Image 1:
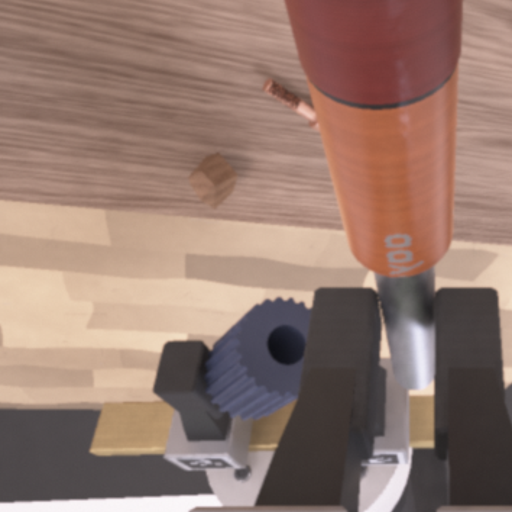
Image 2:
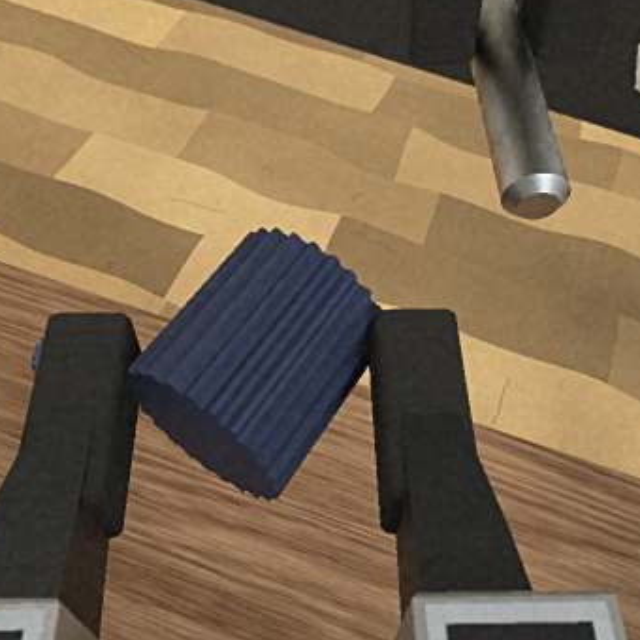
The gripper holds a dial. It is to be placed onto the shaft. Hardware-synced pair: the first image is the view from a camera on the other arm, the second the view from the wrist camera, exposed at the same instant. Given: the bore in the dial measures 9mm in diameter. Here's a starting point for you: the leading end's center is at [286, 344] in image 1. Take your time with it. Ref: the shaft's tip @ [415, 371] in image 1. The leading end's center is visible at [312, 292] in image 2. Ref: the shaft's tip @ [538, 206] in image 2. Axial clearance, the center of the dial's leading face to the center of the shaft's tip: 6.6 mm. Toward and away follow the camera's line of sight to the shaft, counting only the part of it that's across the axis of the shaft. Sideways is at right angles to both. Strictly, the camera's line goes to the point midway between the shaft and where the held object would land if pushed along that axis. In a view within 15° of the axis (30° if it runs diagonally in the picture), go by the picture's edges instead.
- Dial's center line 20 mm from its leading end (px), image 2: [216, 414]
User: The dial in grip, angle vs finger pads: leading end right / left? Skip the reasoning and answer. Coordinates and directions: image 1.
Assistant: Right
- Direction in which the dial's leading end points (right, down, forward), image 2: [0.56, -0.66, 0.50]
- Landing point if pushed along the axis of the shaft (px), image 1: [280, 333]
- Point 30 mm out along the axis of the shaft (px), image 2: [596, 434]
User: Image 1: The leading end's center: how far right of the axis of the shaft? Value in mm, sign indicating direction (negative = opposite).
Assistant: -23
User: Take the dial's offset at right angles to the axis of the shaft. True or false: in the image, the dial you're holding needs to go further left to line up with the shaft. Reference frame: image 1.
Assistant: False
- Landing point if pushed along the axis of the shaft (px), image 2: [311, 250]
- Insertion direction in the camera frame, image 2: [-0.01, -0.78, 0.62]
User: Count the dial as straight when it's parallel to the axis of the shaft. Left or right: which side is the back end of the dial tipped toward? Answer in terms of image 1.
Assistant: Left
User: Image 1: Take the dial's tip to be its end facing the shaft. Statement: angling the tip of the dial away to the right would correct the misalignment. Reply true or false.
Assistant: false
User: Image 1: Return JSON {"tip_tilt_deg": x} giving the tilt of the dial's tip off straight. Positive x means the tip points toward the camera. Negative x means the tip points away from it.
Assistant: {"tip_tilt_deg": 16}
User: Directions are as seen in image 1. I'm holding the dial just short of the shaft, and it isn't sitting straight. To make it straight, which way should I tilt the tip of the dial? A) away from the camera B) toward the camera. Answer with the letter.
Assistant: A
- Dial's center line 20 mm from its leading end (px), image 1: [254, 369]
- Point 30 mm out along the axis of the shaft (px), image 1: [419, 412]
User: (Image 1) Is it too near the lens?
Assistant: No
